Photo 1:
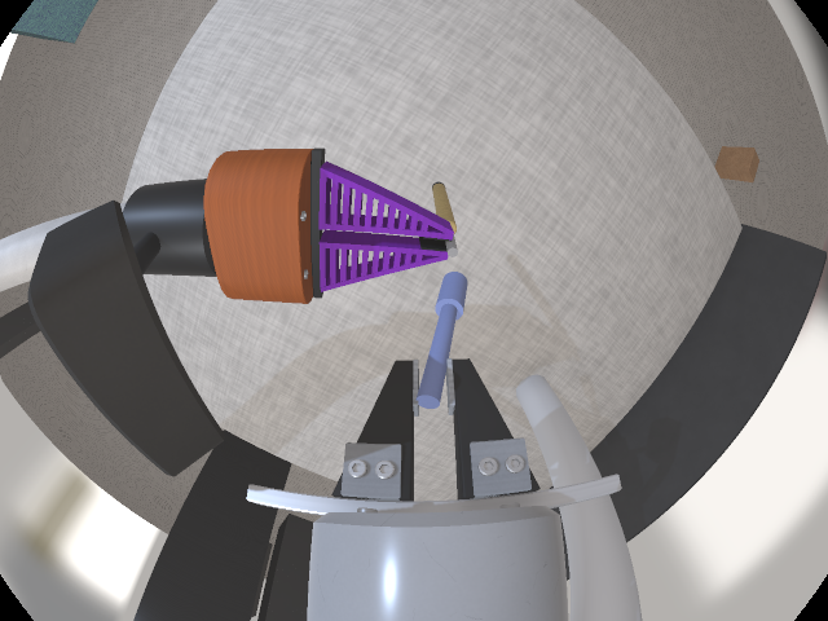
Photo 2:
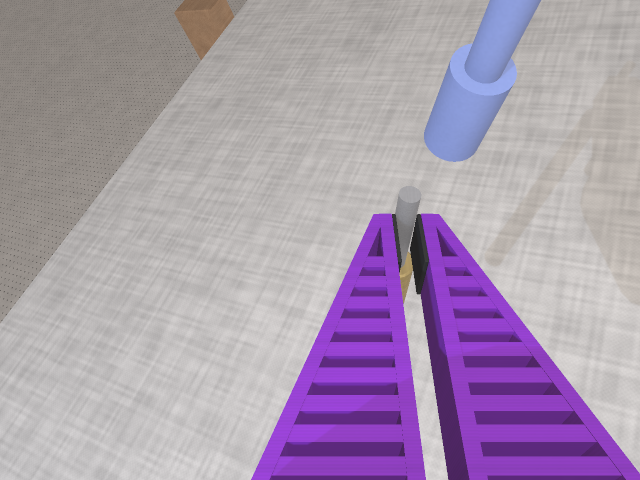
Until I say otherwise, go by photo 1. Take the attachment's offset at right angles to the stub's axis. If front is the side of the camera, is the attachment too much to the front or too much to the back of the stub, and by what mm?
Too much to the back, 6.9 mm.
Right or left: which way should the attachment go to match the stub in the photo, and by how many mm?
Right, 1.7 mm
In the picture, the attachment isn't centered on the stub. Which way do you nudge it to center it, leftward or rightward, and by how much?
Rightward, 1.7 mm
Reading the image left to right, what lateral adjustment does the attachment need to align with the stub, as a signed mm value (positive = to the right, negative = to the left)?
+1.7 mm
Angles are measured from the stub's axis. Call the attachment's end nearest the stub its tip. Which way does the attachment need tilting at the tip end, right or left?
Left
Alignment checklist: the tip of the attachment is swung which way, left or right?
right
